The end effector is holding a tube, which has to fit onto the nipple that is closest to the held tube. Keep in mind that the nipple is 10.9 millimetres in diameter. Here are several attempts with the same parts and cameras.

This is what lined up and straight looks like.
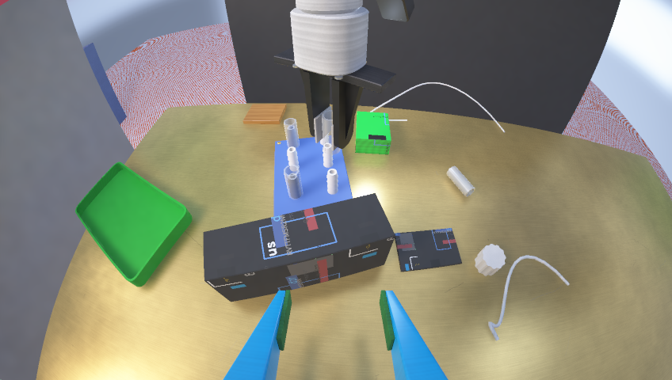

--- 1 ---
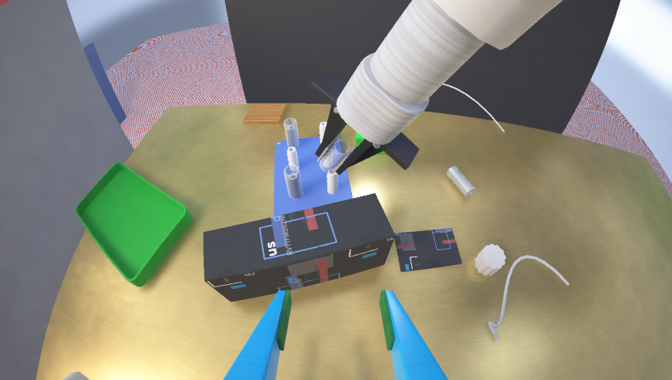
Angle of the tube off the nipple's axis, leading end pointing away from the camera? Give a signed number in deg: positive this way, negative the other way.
17.4

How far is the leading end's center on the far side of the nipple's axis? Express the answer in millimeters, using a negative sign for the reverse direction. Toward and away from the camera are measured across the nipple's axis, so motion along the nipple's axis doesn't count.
1

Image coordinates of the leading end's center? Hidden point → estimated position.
(326,165)

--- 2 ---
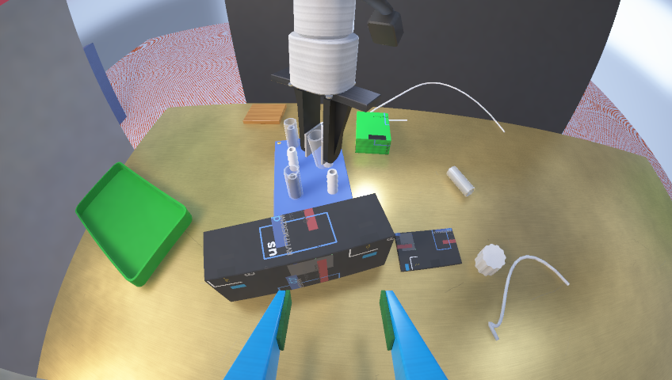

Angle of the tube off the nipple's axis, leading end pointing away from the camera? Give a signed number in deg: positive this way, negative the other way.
3.3

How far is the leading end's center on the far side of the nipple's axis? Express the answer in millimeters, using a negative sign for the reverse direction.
3

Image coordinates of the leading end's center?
(323,163)

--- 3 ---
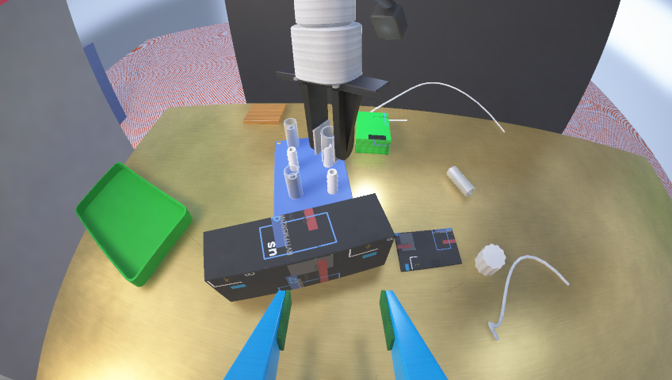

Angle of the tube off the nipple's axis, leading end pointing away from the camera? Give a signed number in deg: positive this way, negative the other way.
7.9

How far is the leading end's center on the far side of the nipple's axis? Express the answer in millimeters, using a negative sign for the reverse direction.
1

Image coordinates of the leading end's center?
(329,159)

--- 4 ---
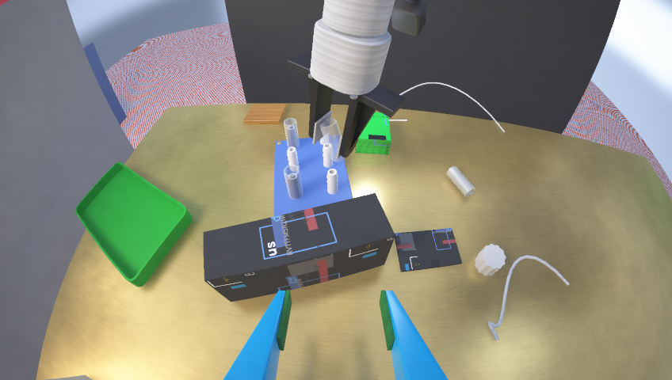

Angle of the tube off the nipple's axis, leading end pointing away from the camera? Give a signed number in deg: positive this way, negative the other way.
-9.5

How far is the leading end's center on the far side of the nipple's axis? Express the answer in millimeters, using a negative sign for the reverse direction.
1

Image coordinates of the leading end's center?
(339,157)

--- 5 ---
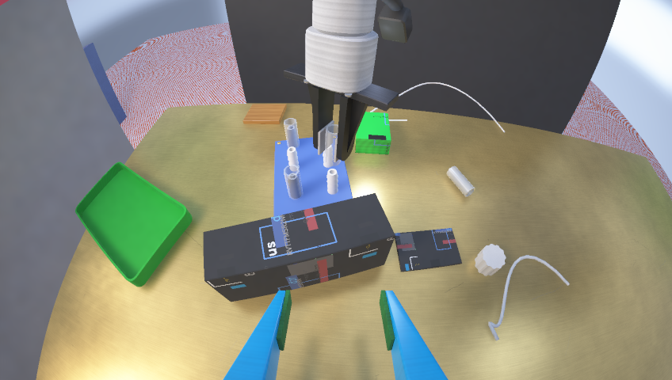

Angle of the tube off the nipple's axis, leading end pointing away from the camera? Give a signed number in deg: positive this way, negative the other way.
-2.7

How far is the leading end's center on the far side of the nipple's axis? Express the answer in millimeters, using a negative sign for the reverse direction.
2

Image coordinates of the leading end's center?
(332,161)

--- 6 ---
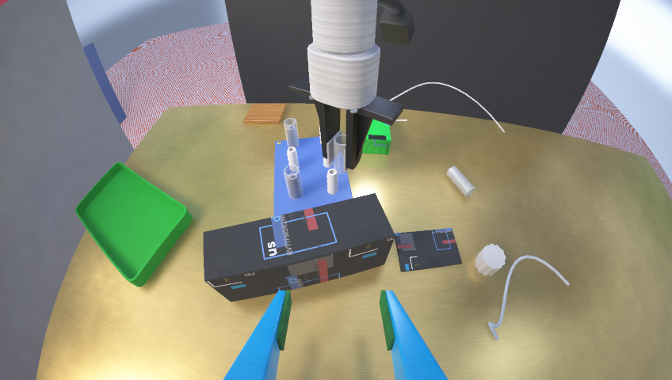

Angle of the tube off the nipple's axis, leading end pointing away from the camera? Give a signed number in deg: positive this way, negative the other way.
0.0

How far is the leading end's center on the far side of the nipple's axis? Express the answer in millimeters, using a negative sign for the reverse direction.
1

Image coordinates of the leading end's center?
(341,168)

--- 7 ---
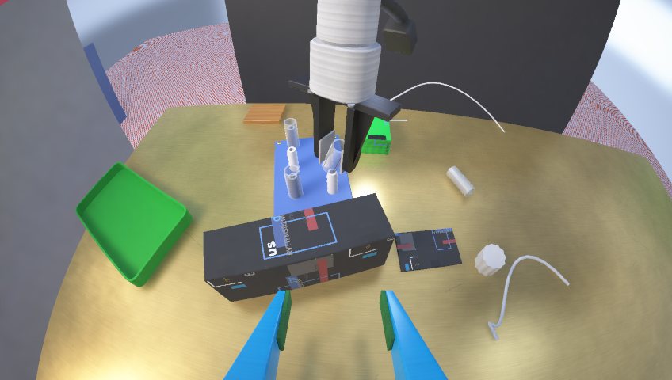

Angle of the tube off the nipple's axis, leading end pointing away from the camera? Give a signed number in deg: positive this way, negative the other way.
14.5

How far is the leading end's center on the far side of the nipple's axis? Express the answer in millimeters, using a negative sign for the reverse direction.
2

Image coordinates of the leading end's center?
(329,166)
